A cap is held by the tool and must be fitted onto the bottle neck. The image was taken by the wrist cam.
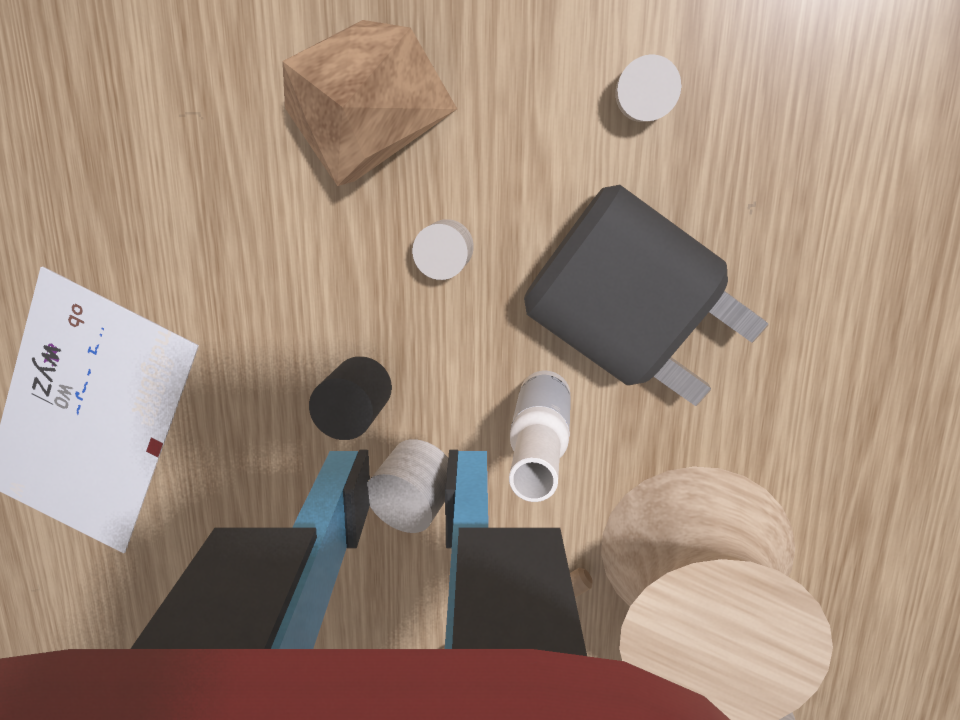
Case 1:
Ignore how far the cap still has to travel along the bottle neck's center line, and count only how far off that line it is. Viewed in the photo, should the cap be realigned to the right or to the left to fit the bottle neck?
Right
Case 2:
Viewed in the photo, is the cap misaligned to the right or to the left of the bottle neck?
Left
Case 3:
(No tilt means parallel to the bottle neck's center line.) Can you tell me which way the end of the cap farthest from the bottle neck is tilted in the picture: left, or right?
Left
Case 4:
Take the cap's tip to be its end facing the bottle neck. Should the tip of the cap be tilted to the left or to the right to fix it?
The tip should be tilted to the left.
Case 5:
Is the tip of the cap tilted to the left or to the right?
The tip is tilted to the right.
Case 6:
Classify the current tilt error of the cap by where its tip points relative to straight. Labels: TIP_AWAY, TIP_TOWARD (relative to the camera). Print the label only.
TIP_TOWARD
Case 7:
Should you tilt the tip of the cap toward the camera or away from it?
away
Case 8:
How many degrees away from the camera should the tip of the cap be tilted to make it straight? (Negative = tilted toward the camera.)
18°
